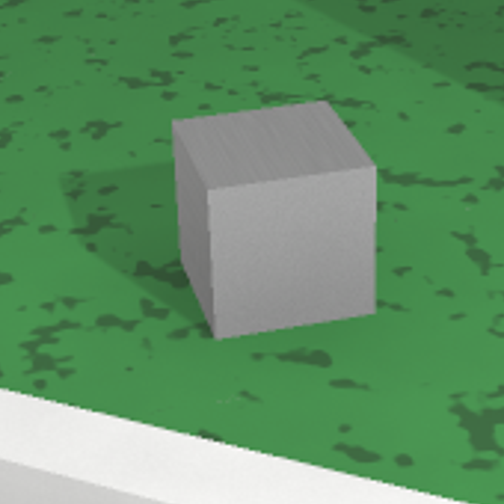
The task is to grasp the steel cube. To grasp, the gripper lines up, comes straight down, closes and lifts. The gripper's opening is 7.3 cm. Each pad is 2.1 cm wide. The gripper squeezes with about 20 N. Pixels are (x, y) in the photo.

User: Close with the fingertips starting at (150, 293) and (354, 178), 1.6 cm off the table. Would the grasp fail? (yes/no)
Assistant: no
